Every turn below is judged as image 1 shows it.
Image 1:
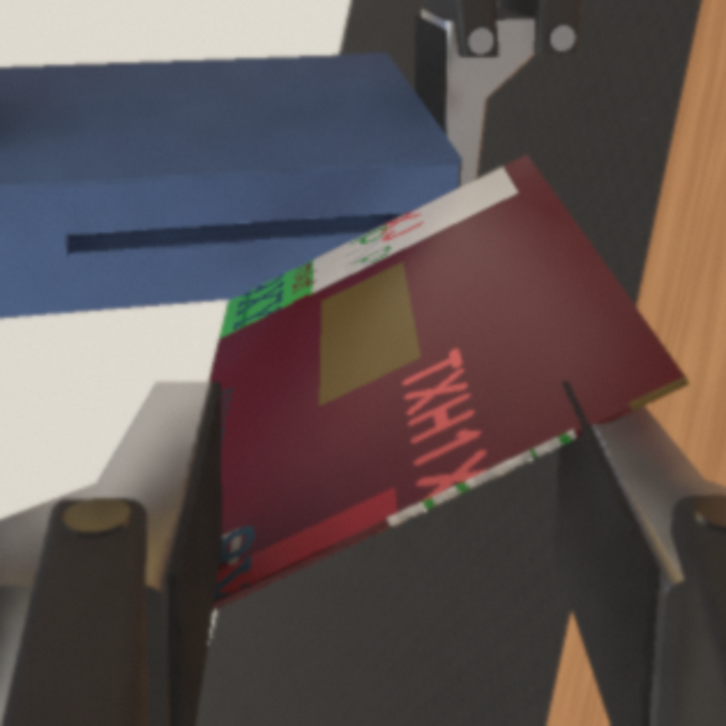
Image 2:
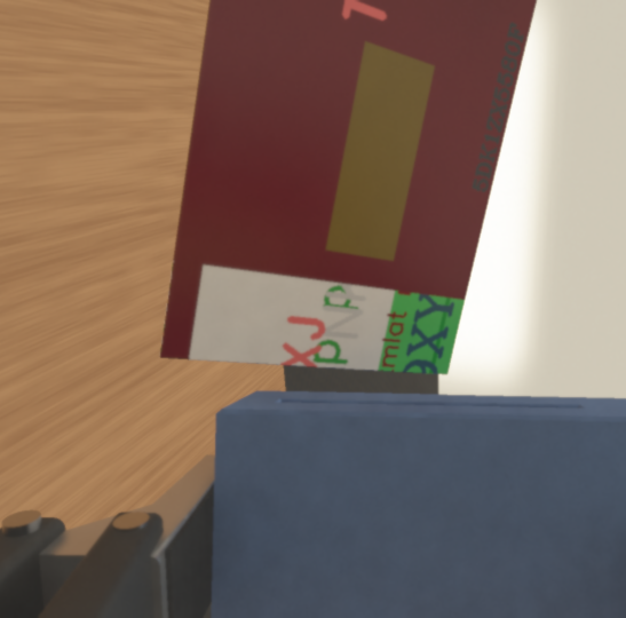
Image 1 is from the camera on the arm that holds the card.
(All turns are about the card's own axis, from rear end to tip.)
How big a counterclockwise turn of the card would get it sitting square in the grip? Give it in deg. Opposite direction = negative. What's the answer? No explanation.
-27
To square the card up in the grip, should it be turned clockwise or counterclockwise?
clockwise
